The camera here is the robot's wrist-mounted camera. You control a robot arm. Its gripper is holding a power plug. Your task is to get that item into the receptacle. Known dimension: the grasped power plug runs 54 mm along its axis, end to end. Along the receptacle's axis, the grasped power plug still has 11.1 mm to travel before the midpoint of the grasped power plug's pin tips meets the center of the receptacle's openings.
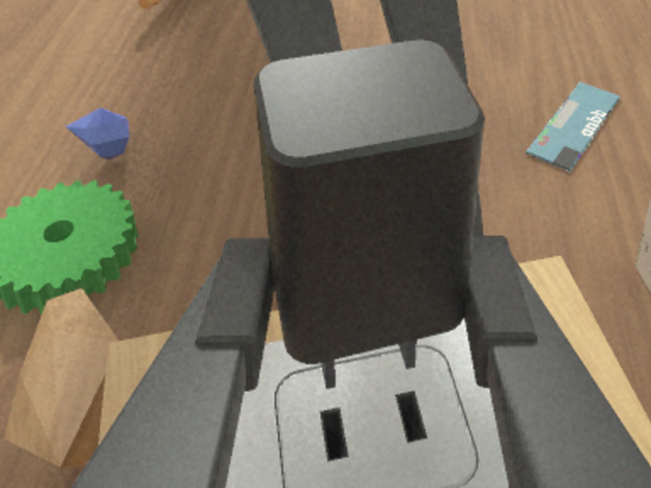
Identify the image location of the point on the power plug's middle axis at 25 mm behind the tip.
[366, 253]

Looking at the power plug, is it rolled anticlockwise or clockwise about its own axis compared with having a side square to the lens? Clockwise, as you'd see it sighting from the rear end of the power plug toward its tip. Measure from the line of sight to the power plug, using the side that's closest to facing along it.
anticlockwise

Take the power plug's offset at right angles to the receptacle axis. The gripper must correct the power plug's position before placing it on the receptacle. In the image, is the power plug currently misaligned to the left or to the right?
To the left

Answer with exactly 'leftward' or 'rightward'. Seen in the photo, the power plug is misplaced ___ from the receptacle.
leftward

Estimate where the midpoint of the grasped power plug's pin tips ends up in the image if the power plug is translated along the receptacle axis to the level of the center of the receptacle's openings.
[367, 403]

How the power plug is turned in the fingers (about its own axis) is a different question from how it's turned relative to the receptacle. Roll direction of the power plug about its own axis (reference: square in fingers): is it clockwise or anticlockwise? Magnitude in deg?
14° anticlockwise

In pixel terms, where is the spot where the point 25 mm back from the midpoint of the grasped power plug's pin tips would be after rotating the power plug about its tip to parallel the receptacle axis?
[363, 250]

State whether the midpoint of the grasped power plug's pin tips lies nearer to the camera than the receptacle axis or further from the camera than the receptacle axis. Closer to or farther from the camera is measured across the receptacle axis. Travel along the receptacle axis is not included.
further

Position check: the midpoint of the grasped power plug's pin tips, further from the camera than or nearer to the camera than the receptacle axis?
further

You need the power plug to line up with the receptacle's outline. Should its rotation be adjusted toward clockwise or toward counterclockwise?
It should be adjusted toward clockwise.

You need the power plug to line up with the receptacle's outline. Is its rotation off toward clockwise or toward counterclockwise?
It's off toward counterclockwise.

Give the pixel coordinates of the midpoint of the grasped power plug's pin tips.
[366, 361]

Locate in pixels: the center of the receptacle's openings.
[372, 424]

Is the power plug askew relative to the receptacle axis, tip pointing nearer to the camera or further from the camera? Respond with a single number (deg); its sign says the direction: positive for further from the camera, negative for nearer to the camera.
1

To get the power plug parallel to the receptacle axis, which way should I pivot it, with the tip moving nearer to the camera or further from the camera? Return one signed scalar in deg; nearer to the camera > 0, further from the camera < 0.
1
